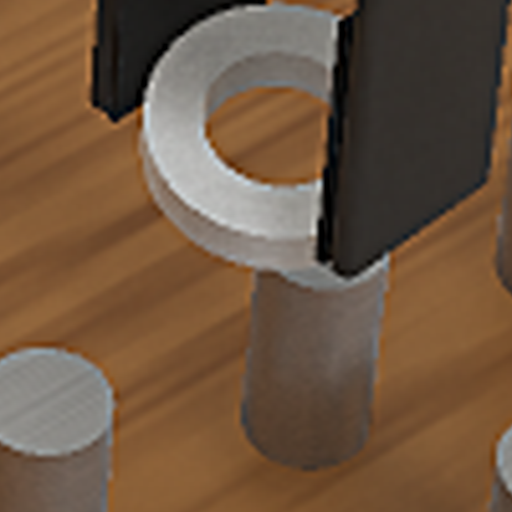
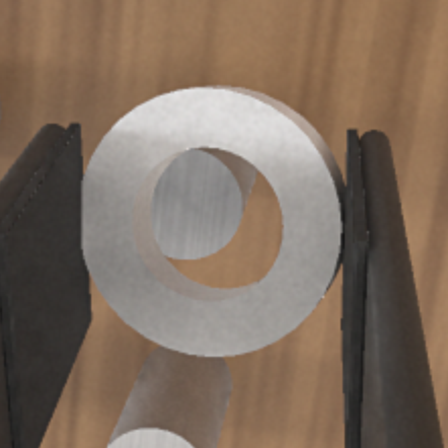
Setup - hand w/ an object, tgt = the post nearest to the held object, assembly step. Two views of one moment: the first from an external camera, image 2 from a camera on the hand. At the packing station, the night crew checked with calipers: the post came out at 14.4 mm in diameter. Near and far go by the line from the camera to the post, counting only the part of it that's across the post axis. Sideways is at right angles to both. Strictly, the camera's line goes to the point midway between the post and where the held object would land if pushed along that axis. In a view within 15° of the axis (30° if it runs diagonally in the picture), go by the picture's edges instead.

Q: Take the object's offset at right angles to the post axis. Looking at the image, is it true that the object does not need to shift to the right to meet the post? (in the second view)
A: Yes
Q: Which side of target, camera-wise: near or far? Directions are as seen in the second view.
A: Near.
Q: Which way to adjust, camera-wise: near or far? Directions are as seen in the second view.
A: Far.
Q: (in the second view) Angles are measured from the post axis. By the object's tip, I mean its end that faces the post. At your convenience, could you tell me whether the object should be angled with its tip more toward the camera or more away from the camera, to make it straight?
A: Toward
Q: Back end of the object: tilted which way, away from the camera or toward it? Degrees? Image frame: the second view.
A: Toward the camera, 5°
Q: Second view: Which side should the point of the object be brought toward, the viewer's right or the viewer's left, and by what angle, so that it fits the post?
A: The viewer's left, 11°
